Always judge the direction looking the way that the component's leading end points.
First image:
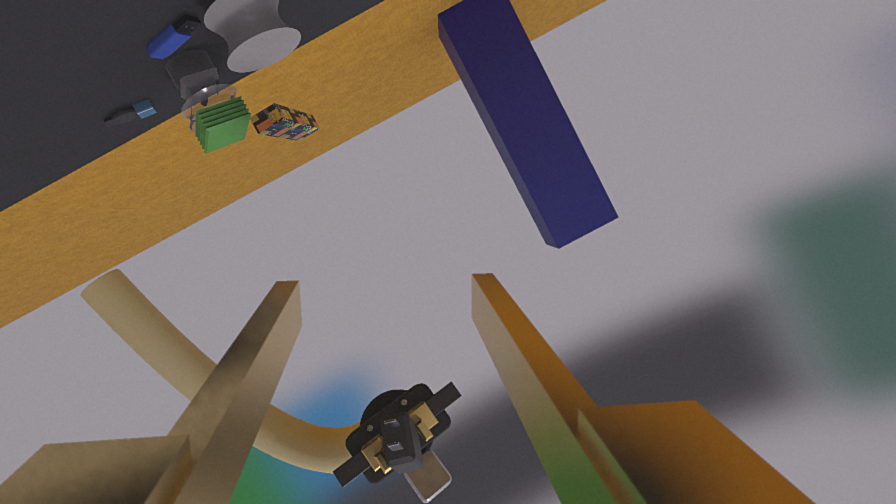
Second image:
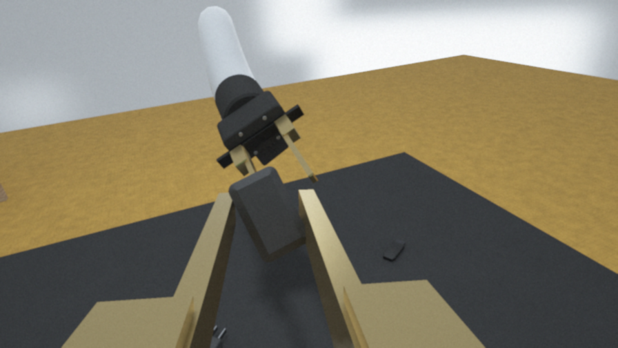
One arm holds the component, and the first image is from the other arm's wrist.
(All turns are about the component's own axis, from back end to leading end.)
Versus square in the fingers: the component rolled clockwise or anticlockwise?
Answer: anticlockwise

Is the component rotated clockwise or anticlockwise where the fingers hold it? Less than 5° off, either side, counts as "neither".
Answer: anticlockwise
